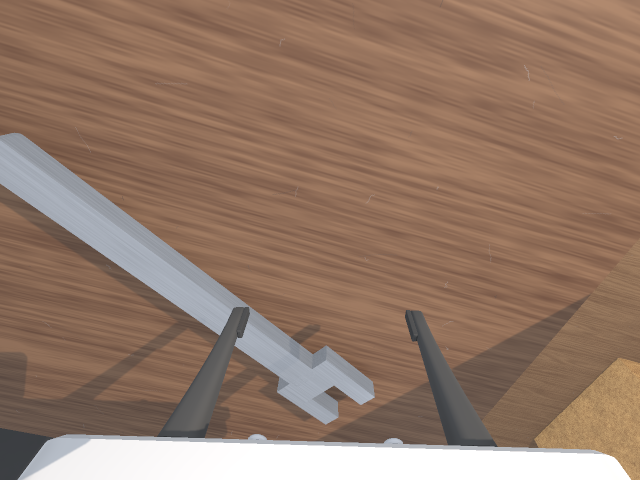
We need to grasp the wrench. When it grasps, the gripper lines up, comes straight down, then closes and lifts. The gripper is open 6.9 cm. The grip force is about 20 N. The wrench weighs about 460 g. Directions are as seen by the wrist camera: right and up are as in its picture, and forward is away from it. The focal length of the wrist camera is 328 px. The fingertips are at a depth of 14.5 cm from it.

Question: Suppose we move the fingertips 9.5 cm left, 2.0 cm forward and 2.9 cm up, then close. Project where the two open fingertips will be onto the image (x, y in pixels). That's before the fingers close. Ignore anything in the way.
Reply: (70, 244) and (205, 246)

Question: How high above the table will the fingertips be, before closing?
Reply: 0.5 cm

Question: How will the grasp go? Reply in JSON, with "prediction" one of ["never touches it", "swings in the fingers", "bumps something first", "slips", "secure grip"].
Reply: {"prediction": "swings in the fingers"}

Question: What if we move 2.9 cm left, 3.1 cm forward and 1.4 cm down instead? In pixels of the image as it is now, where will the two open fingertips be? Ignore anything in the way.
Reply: (208, 323) and (335, 325)
